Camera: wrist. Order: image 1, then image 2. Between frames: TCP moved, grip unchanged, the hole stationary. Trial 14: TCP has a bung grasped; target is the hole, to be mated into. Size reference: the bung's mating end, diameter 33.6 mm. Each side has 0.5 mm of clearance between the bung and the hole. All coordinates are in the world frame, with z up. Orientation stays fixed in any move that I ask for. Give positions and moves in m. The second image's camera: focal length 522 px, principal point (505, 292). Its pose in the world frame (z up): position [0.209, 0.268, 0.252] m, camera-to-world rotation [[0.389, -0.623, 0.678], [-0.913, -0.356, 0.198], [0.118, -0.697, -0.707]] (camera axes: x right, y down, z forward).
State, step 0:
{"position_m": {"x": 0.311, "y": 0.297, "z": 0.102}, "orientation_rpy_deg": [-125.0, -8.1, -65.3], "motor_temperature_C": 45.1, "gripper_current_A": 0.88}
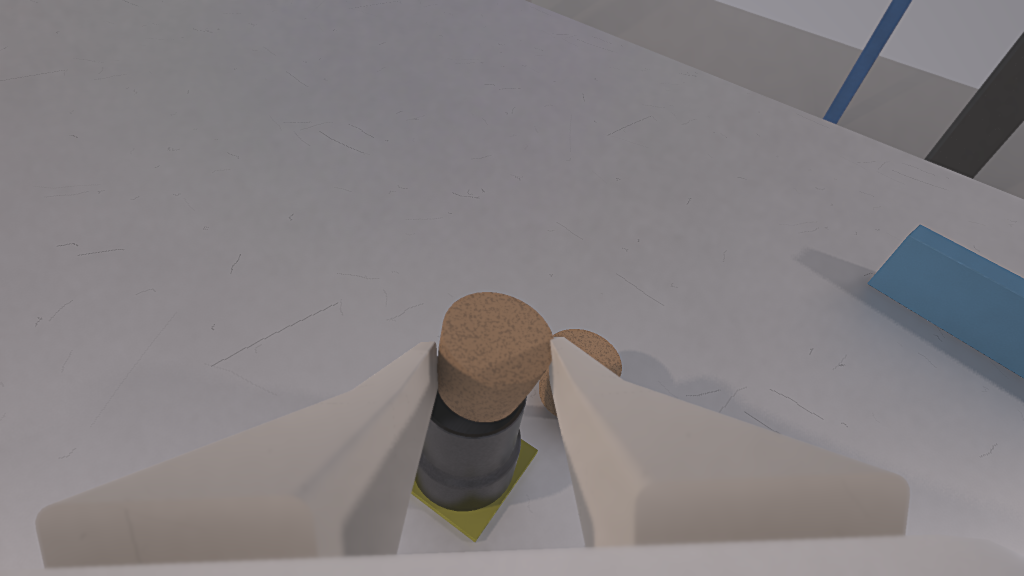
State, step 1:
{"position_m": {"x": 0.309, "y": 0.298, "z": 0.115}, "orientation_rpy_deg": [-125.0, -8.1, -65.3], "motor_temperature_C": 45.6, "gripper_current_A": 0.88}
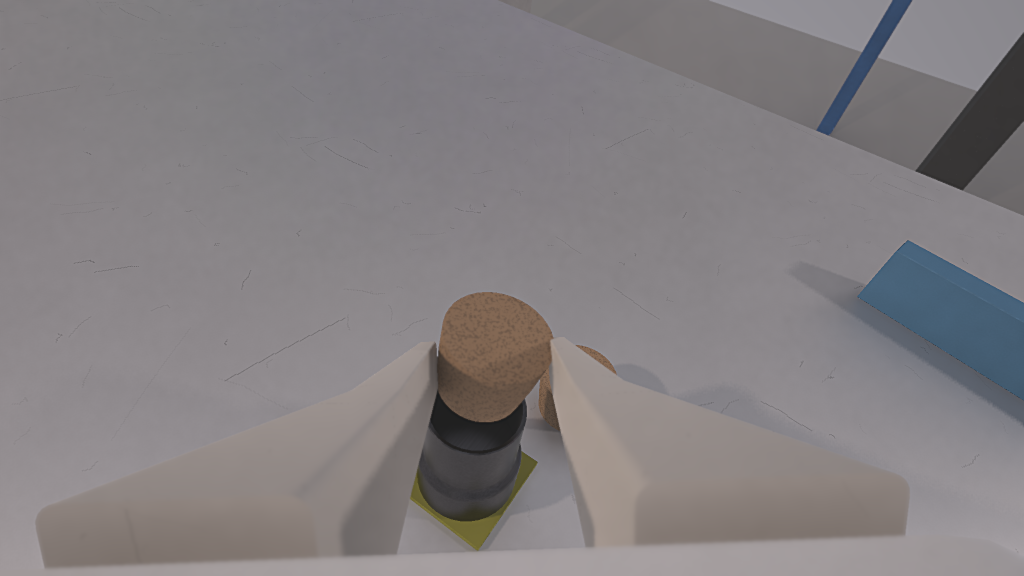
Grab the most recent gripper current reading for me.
0.88 A

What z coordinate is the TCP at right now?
0.115

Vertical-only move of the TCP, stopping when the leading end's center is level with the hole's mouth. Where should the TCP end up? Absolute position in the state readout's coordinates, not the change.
{"x": 0.309, "y": 0.298, "z": 0.099}
